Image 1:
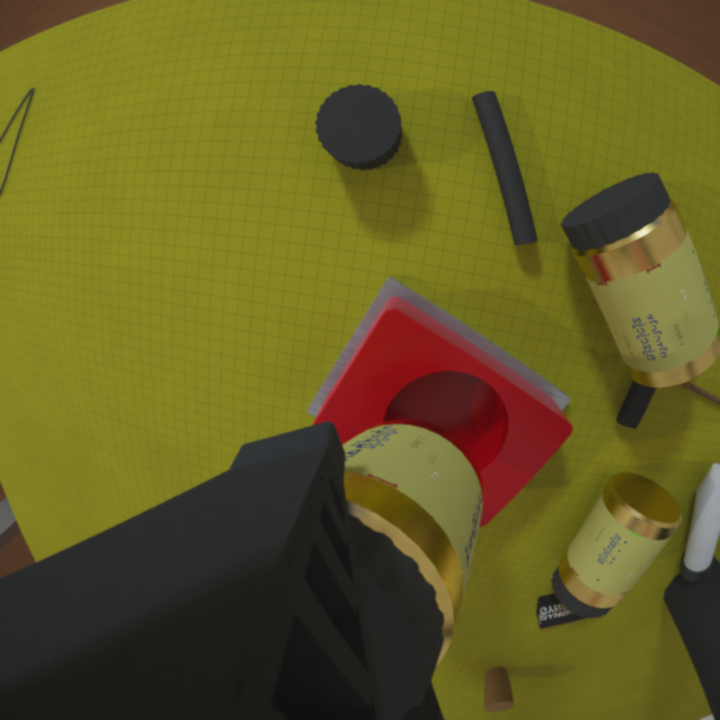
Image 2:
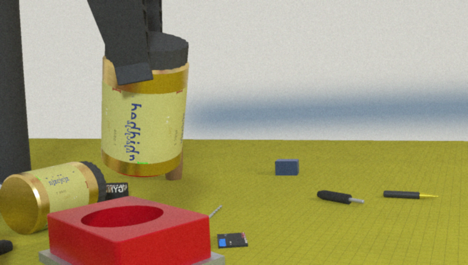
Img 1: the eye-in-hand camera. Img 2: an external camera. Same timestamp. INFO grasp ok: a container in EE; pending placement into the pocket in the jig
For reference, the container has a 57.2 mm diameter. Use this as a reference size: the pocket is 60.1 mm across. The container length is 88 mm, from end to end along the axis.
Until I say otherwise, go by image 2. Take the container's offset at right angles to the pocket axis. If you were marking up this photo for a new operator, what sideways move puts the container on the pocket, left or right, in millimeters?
Left, 16.1 mm

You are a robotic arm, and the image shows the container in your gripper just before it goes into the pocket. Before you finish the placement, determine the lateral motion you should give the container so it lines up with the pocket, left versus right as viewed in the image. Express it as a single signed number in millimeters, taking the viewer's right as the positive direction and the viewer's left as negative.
-16.1 mm

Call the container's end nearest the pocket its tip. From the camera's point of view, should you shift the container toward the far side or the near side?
The far side

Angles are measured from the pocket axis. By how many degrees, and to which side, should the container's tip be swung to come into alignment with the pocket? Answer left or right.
5 degrees, right

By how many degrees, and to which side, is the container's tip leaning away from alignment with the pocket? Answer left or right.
5 degrees, left

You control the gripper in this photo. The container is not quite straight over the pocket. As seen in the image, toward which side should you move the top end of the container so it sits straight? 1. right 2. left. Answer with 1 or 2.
2

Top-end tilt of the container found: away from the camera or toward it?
The top end is tilted 20° toward the camera.

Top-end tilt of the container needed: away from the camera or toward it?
The top end needs tilting 20° away from the camera.
